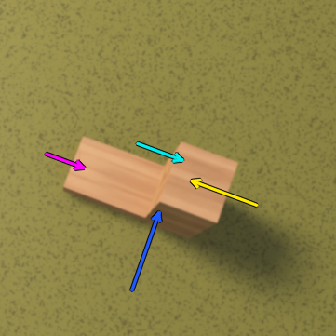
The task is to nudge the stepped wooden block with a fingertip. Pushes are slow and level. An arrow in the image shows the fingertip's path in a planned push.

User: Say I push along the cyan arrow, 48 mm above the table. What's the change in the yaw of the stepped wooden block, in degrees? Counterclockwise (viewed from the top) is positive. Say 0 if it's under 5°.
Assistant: -13
